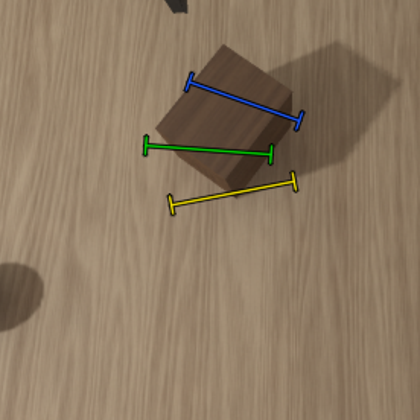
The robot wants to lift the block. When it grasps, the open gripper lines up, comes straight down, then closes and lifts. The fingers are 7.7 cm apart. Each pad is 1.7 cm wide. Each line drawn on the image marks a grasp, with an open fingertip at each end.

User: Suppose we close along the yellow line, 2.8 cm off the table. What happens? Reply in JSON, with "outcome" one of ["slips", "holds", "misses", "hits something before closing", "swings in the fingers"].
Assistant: {"outcome": "slips"}
